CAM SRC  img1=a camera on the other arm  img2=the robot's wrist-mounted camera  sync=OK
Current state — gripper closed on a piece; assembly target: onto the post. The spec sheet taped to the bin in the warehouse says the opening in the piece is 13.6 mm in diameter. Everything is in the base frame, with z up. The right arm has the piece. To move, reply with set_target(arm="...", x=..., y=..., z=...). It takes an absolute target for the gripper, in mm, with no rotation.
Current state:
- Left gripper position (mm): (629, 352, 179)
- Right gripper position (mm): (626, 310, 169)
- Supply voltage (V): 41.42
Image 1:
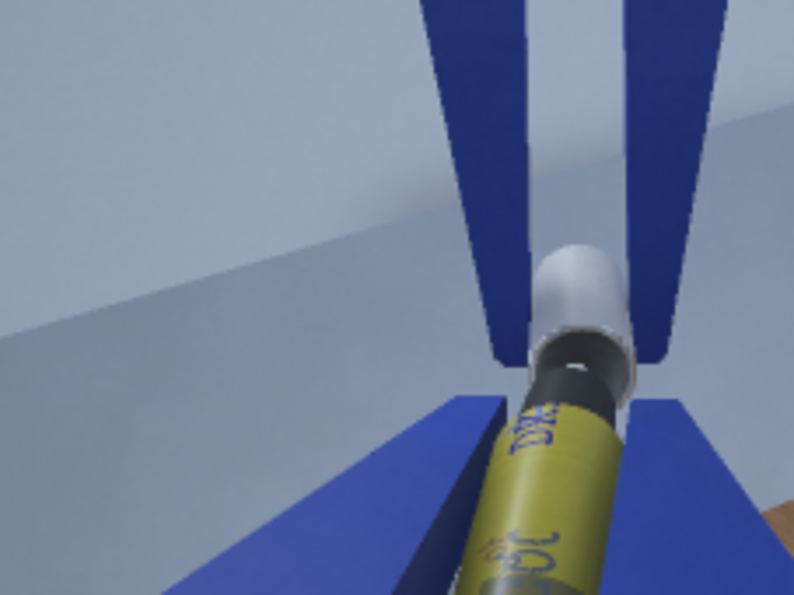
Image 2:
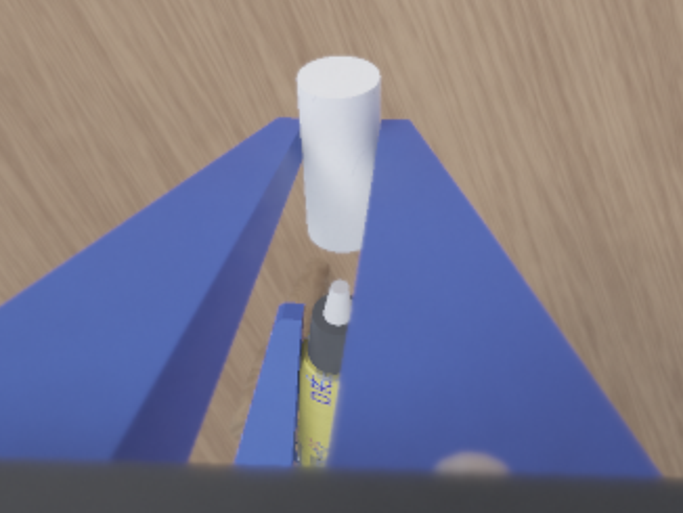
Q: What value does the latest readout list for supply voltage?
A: 41.42 V
